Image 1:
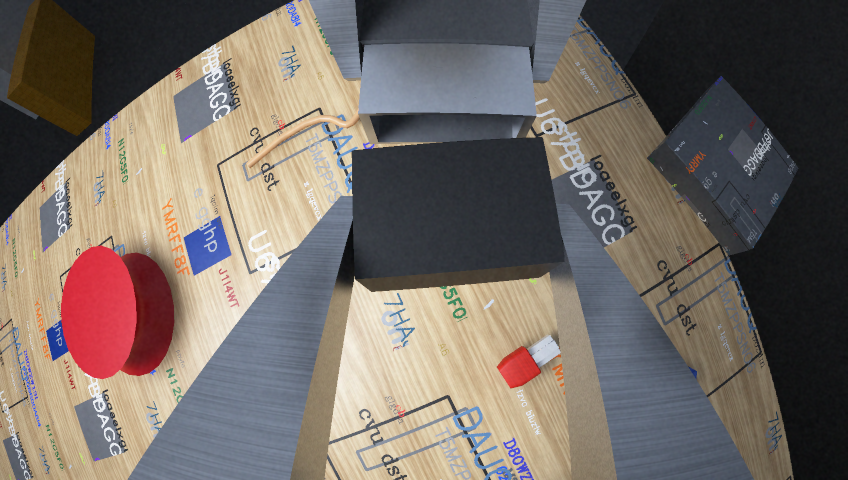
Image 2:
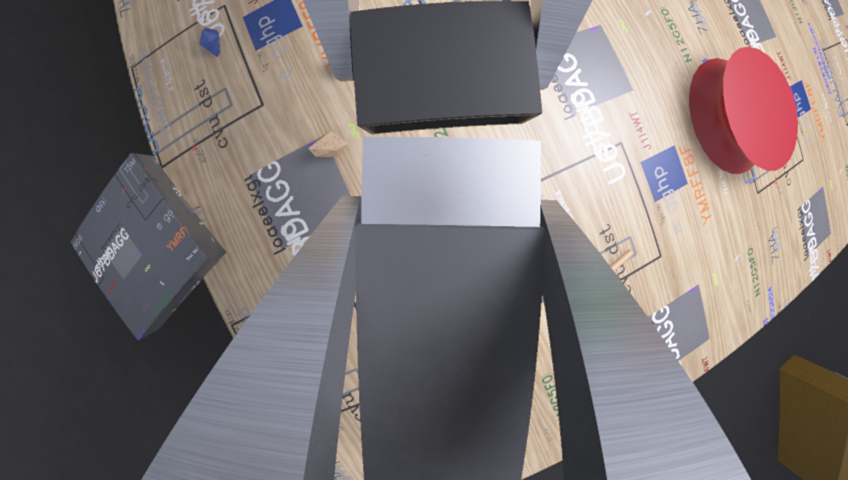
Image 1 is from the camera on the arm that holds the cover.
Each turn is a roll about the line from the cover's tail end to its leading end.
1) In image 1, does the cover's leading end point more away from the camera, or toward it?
Away
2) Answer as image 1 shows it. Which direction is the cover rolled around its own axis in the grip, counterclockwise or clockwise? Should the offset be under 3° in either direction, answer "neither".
neither
